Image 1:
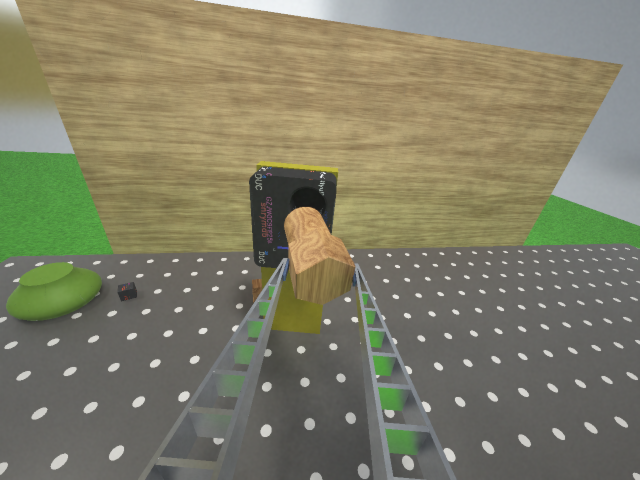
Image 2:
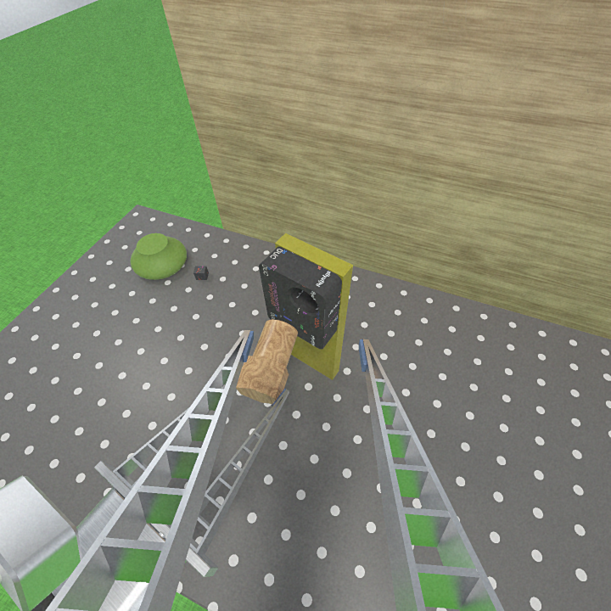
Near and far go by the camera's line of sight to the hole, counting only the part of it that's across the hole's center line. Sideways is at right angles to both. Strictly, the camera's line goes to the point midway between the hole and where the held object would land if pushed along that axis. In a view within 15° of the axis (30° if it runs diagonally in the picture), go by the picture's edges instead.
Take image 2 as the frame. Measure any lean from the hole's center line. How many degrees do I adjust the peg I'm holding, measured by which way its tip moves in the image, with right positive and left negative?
18.7°
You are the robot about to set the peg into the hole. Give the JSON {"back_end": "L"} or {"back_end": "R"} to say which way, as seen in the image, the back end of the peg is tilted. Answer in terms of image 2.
{"back_end": "R"}
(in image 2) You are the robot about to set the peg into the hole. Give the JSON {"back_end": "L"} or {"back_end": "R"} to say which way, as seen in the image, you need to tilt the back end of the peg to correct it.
{"back_end": "L"}
